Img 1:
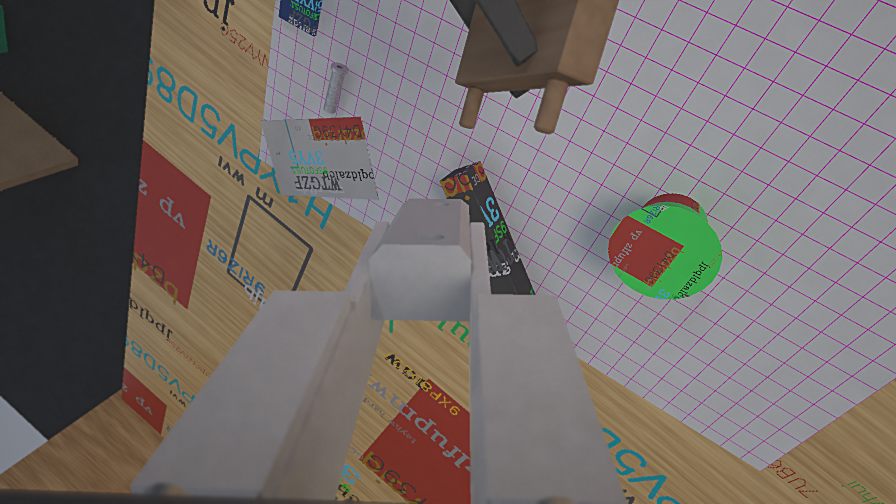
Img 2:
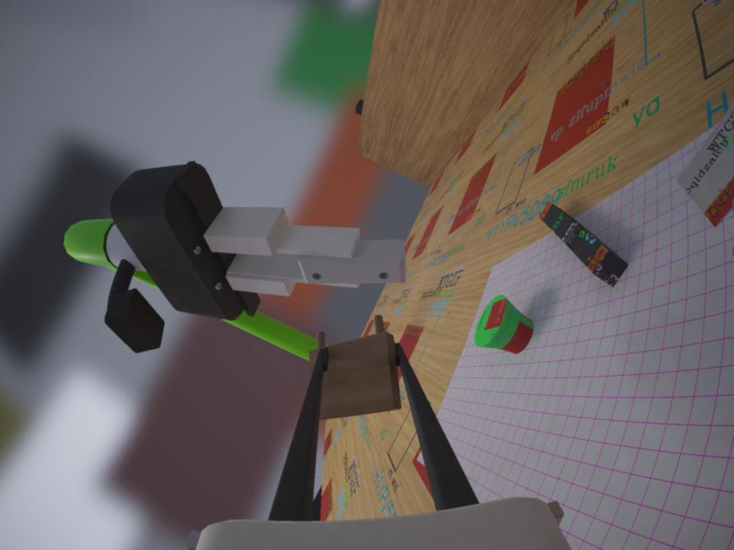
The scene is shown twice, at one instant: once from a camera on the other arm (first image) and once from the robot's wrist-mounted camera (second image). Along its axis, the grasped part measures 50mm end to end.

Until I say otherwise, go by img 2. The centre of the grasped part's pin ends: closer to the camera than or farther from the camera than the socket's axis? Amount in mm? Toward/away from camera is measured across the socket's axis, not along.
15.0 mm farther
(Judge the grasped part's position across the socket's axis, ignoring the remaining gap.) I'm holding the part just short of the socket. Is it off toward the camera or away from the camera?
It's off away from the camera.
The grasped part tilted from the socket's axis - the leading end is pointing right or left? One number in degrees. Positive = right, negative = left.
-11
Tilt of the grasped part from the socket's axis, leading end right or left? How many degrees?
11° left
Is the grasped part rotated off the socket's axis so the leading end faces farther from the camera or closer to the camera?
closer
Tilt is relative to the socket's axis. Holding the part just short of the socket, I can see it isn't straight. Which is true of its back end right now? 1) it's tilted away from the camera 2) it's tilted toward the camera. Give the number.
1
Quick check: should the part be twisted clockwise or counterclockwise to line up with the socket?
clockwise
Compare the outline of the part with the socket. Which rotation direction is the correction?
Clockwise
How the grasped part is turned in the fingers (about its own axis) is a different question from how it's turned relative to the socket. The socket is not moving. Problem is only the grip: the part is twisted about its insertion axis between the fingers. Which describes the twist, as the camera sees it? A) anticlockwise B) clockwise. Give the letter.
A
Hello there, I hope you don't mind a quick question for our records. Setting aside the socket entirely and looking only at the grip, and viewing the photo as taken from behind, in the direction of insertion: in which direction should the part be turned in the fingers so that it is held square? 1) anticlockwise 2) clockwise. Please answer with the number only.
2
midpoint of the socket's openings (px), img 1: (436,218)
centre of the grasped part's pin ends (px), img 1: (499,129)
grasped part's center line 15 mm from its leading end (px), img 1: (517,67)
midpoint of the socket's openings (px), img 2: (349,276)
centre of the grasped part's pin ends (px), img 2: (348,324)
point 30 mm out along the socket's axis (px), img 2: (342,320)
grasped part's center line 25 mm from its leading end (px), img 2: (351,368)
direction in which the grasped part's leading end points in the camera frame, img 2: [-0.08, -0.88, 0.46]
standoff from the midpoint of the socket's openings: 22.3 mm
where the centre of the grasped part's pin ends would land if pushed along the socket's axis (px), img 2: (352,293)
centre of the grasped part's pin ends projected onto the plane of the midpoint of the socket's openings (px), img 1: (496,219)
